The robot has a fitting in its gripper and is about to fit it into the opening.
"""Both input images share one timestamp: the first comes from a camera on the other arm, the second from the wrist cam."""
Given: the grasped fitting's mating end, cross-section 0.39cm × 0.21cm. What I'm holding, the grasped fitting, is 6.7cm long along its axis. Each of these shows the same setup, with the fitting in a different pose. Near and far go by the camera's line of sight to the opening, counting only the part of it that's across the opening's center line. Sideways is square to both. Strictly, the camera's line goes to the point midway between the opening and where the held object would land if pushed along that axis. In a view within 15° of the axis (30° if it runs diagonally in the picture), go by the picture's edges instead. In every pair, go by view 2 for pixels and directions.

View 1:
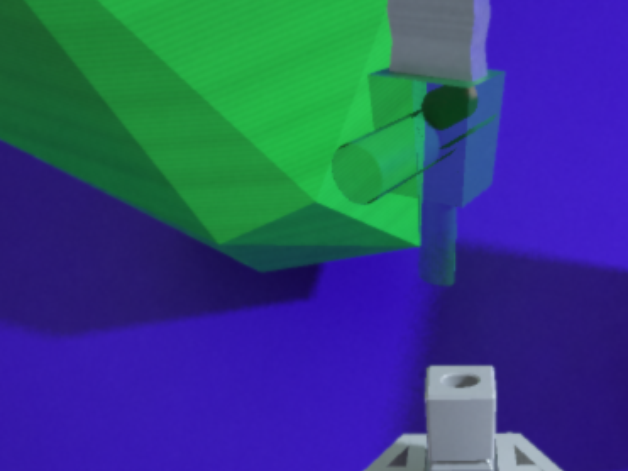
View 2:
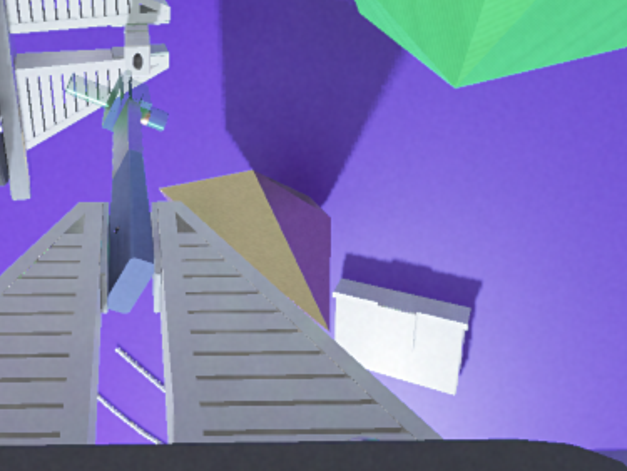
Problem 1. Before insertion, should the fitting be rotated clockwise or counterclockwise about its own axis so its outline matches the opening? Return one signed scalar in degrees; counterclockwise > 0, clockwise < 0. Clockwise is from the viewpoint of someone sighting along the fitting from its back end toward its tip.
26
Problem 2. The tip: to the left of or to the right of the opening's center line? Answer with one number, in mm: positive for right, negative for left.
-2.9
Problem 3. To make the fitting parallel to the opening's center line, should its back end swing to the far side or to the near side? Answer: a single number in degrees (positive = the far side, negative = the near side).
-2
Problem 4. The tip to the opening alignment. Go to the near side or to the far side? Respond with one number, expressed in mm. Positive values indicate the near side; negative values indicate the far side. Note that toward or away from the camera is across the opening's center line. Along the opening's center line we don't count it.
-2.2
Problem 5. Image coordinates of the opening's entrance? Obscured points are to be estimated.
(137, 61)
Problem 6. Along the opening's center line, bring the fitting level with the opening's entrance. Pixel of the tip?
(126, 53)
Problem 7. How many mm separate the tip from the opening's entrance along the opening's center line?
15.0 mm

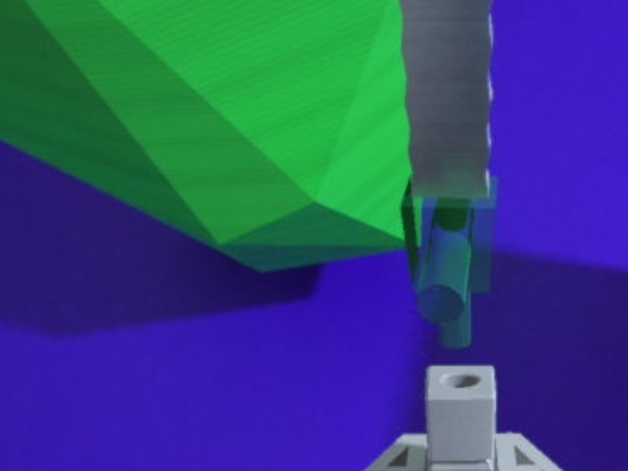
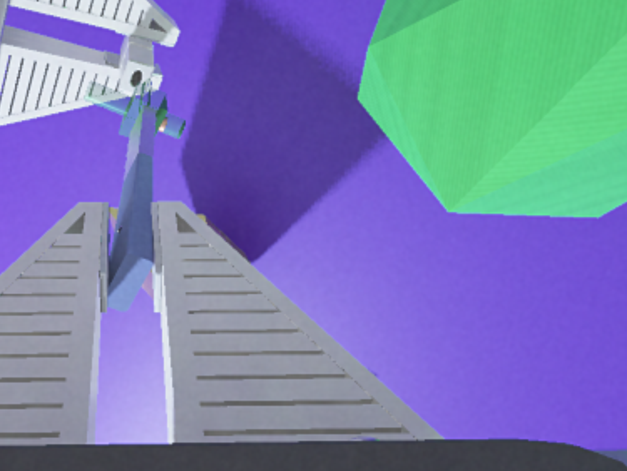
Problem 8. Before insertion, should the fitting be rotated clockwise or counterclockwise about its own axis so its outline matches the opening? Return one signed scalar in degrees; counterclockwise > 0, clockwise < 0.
5
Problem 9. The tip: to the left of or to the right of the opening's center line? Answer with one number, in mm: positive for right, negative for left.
2.3
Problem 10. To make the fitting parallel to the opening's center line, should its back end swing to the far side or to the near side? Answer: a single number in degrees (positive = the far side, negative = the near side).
1
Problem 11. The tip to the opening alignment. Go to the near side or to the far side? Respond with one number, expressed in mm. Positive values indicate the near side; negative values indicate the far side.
0.1
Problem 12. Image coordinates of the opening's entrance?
(136, 78)
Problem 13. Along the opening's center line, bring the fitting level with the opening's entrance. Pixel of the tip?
(146, 78)
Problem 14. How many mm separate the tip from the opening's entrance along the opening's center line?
3.9 mm

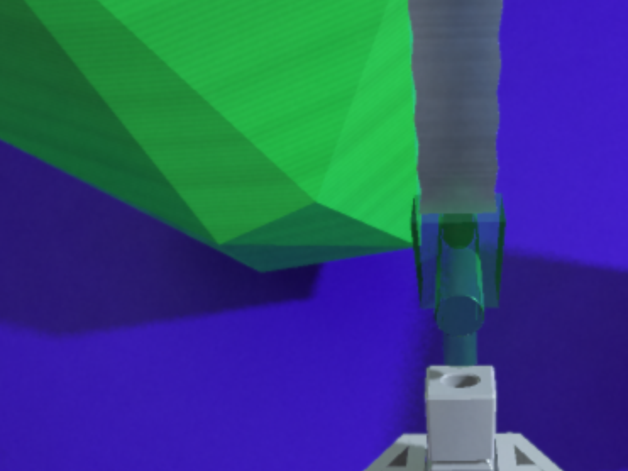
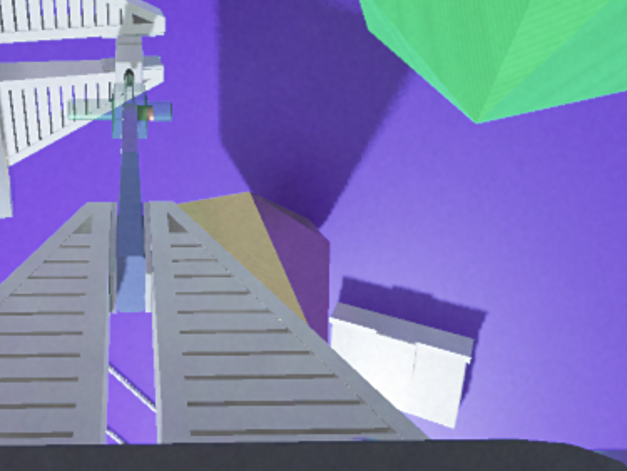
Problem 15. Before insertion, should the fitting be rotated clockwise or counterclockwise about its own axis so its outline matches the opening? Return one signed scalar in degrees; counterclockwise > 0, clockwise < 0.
0
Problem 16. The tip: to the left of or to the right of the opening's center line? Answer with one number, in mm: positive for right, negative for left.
0.0
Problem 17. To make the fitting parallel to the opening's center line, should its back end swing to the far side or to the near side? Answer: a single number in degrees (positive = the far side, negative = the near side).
0
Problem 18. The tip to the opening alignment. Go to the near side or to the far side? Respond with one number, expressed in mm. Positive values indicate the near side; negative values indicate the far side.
0.0
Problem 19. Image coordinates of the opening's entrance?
(129, 77)
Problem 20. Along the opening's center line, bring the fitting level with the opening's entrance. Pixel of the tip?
(129, 77)
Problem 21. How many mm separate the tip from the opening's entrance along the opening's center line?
2.5 mm

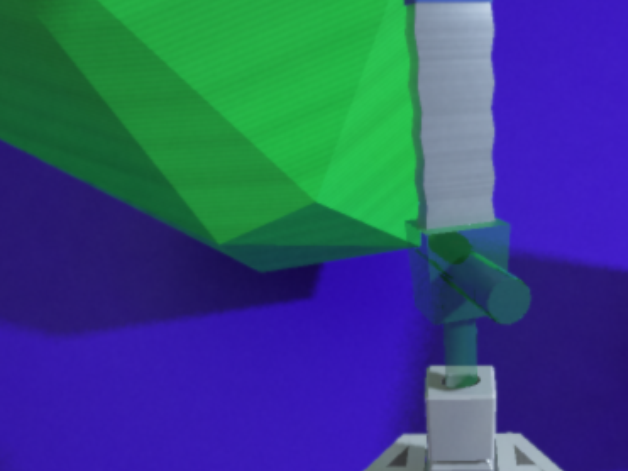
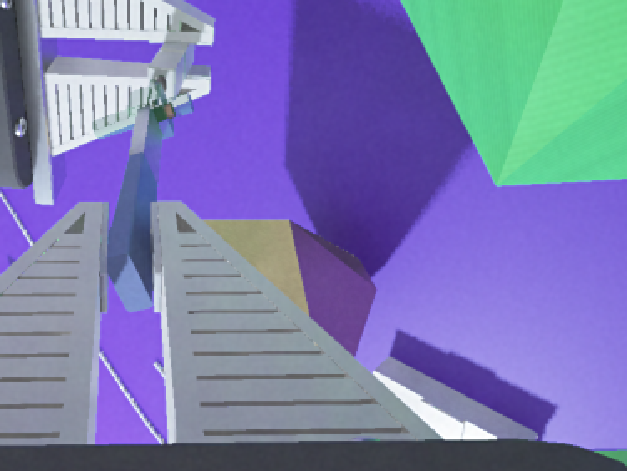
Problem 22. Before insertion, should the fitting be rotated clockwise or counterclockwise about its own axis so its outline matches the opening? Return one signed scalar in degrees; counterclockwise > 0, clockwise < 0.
-21
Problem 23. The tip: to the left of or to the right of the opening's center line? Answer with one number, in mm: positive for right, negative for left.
-1.1
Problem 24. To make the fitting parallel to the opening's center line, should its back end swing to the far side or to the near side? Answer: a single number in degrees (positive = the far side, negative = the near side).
6
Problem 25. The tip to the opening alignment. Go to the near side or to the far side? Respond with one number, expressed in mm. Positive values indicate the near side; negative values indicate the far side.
0.7
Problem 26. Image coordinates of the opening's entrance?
(160, 84)
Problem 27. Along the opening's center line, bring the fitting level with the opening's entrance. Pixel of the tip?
(155, 84)
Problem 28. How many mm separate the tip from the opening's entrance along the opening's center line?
0.3 mm

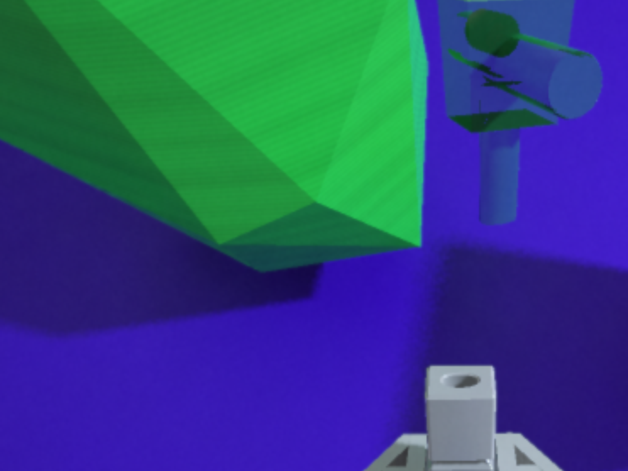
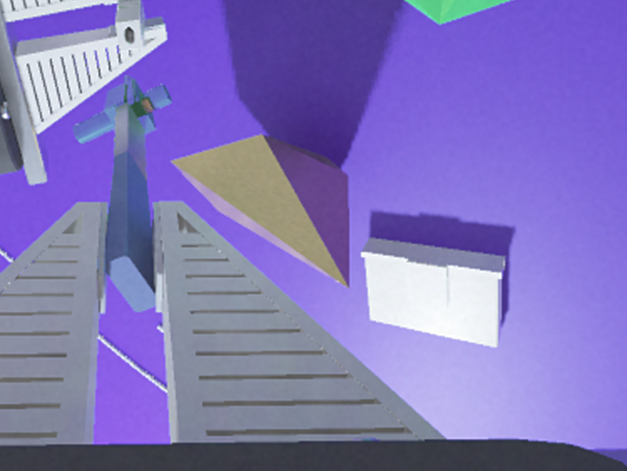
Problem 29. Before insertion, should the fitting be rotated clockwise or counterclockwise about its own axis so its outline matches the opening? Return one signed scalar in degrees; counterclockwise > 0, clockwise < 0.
-20
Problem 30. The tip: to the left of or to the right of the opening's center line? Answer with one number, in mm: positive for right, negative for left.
0.8
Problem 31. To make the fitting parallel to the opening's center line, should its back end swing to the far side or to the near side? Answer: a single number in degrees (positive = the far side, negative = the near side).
0
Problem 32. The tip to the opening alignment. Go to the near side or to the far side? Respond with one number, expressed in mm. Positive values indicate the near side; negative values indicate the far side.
3.9
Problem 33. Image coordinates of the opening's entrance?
(129, 35)
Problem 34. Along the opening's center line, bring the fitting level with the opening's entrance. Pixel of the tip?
(131, 49)
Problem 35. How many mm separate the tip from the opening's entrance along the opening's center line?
19.9 mm

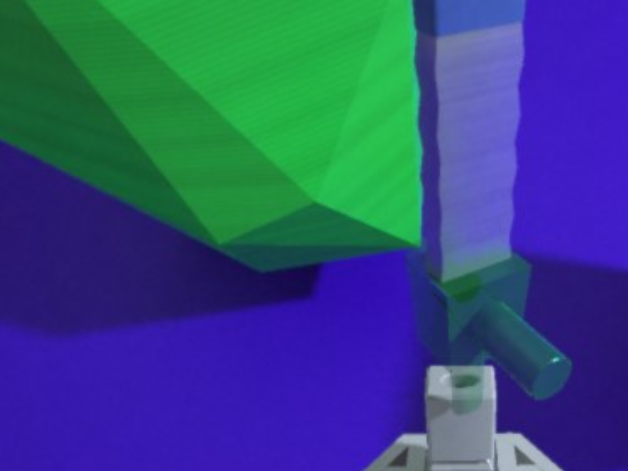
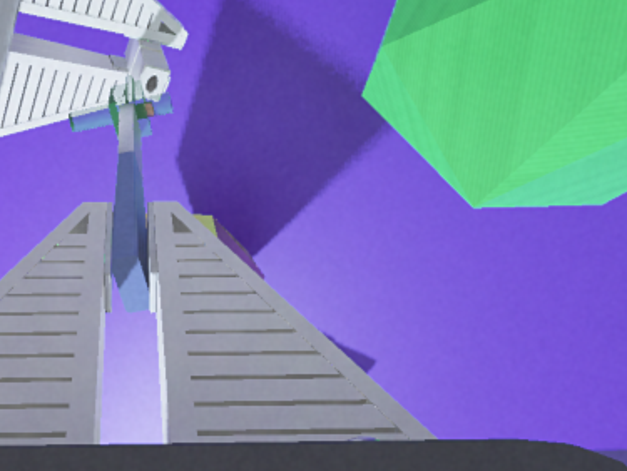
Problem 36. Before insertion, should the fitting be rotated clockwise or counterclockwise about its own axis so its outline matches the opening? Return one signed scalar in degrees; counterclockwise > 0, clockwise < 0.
-32
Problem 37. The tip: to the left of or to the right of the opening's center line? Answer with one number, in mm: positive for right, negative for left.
-4.9
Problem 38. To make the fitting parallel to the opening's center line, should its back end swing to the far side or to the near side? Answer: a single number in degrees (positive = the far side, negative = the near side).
3
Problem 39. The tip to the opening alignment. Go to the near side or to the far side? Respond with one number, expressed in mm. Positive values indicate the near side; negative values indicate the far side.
-2.2
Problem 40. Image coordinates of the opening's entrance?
(152, 84)
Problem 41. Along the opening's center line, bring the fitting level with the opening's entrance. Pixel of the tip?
(129, 81)
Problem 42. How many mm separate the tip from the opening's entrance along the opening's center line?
0.3 mm
